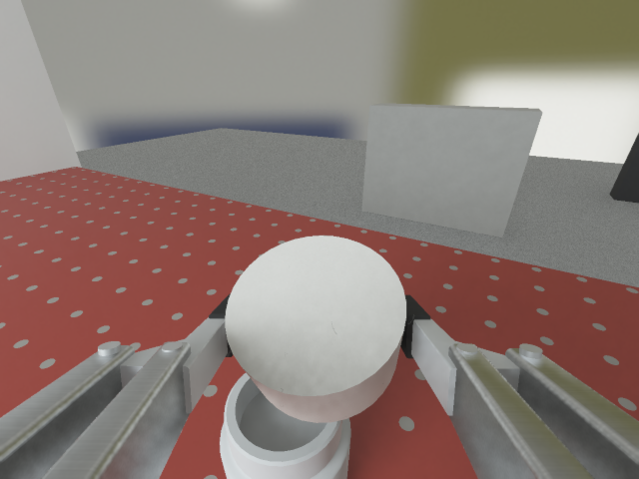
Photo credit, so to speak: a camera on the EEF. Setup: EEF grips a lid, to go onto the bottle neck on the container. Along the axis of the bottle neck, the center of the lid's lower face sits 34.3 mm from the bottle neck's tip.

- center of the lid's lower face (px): [322, 340]
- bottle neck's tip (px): [284, 400]
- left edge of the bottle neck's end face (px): [227, 404]
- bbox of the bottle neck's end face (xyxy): [226, 356, 340, 461]
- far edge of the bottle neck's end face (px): [285, 356]
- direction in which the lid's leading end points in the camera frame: [0.11, 0.65, 0.75]
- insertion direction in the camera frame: [0.00, 0.88, 0.48]
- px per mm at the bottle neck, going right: 2.3
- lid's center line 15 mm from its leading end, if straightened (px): [323, 309]
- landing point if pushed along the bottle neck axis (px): [322, 399]

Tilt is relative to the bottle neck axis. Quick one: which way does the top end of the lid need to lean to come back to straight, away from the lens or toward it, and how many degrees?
Away from the lens, 20°

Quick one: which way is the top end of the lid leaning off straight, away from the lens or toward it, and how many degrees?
Toward the lens, 20°

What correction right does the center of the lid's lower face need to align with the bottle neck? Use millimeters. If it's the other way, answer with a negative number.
-16.2

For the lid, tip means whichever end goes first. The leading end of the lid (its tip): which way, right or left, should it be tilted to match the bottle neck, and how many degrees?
Left, 8°
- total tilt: 21°
